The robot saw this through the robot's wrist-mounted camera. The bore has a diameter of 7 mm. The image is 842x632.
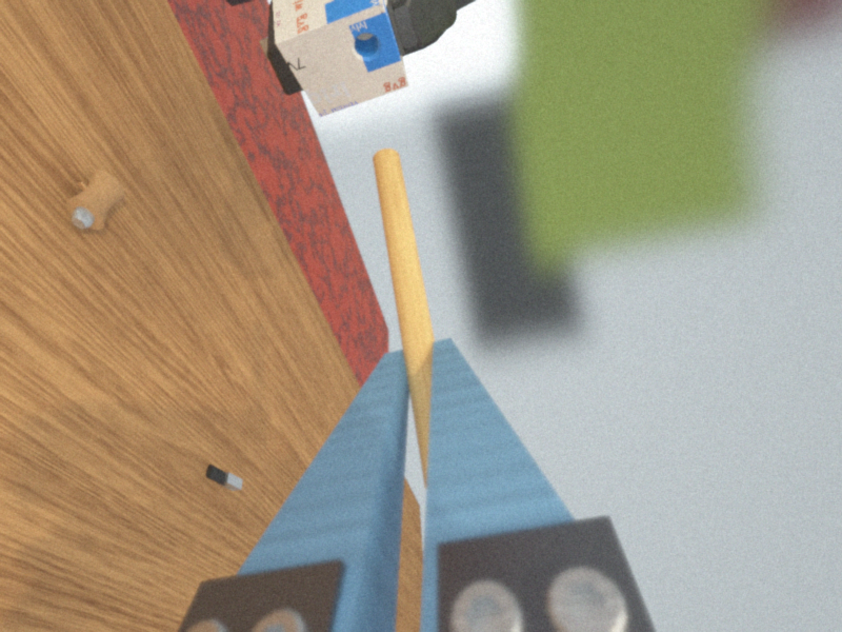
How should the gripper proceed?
It's lined up and straight, so slide it straight in.
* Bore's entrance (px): [366, 47]
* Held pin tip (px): [386, 158]
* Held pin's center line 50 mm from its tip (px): [419, 348]
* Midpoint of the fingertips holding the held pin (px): [421, 355]
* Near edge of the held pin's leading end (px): [384, 148]
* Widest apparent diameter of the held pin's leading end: 27 px
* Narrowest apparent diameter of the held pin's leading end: 20 px
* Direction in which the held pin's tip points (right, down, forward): [-0.17, -0.91, 0.38]
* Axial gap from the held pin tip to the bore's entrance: 40.8 mm
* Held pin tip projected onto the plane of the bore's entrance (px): [366, 47]
